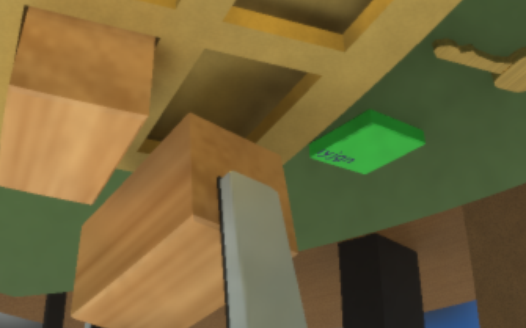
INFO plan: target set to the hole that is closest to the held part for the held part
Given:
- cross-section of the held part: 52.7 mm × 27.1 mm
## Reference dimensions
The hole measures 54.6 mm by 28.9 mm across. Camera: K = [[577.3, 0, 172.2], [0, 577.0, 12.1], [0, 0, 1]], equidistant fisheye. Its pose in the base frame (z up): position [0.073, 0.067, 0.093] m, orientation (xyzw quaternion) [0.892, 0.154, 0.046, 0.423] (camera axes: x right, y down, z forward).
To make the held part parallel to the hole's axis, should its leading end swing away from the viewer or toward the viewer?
Toward

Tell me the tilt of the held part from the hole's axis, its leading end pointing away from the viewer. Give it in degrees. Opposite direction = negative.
+17.6

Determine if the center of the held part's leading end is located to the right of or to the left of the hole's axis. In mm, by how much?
Left, 11 mm

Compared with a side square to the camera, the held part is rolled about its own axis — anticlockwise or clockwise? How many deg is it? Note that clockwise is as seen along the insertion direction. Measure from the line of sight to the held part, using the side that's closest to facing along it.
Clockwise, 33.7 degrees

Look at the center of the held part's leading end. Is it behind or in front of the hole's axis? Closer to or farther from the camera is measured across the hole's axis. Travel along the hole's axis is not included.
Behind

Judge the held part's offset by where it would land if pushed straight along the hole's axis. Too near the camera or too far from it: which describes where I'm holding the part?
Too far from it.

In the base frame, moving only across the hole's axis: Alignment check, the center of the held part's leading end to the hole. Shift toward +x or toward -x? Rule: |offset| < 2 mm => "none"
+x

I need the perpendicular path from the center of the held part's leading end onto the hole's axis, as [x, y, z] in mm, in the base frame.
[6.3, 14.9, 0.0]

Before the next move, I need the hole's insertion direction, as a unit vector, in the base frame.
[0.00, 0.00, -1.00]

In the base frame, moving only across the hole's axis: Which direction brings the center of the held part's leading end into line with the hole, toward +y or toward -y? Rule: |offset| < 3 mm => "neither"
+y

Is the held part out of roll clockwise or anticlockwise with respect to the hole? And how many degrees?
Clockwise, 14.7 degrees

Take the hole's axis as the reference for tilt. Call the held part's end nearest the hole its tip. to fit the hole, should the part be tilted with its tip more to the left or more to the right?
right

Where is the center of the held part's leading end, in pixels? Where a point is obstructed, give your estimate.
x=174, y=192

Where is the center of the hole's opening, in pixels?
x=219, y=119

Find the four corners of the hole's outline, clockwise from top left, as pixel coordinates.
x=204, y=48, x=322, y=75, x=229, y=168, x=136, y=151

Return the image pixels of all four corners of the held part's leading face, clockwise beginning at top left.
x=190, y=113, x=275, y=153, x=162, y=252, x=86, y=223

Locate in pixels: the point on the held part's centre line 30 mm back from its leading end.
x=175, y=291

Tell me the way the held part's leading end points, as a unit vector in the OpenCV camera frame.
[0.00, -0.54, 0.84]

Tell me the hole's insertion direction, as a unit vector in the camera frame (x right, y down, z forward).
[0.05, -0.77, 0.64]

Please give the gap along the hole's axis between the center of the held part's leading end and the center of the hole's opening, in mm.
16 mm

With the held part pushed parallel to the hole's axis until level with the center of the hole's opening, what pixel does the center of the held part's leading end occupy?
x=177, y=139

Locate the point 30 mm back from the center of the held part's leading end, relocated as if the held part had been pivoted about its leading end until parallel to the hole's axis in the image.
x=168, y=304
